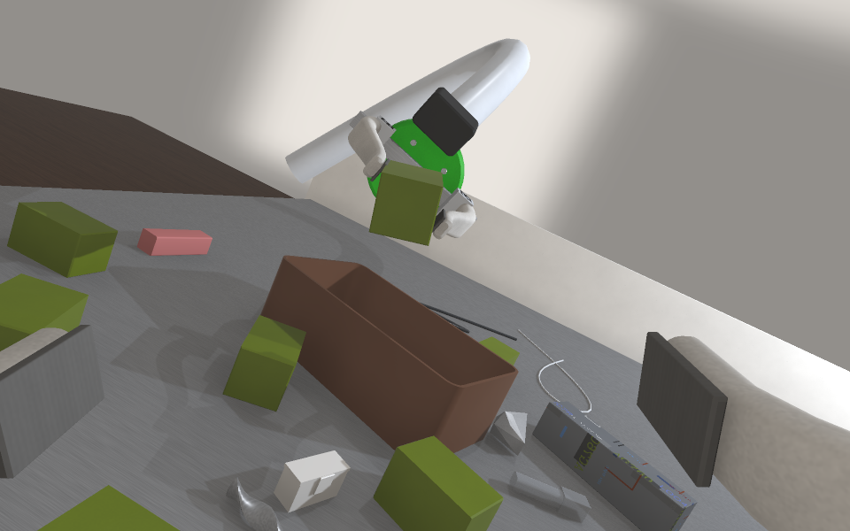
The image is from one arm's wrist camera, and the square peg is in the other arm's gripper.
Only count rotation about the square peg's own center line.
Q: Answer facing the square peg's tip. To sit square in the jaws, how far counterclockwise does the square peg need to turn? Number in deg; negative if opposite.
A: -29
